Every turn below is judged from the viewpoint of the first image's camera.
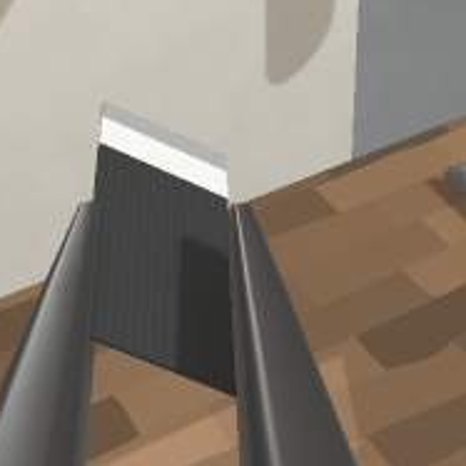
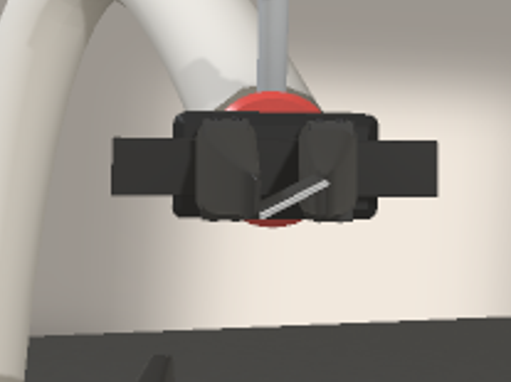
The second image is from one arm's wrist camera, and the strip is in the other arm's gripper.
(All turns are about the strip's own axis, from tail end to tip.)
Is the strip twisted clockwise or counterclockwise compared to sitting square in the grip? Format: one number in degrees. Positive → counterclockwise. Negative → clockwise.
-28
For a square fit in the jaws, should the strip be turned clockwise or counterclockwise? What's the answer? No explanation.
Counterclockwise
